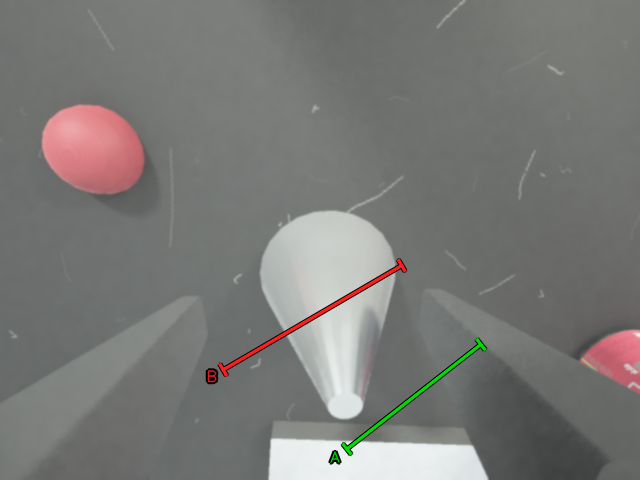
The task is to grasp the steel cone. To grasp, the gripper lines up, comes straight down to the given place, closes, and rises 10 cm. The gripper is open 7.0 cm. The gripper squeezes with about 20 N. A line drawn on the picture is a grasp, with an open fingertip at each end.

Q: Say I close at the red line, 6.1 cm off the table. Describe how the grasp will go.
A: A finger catches its edge, and pushes it aside.
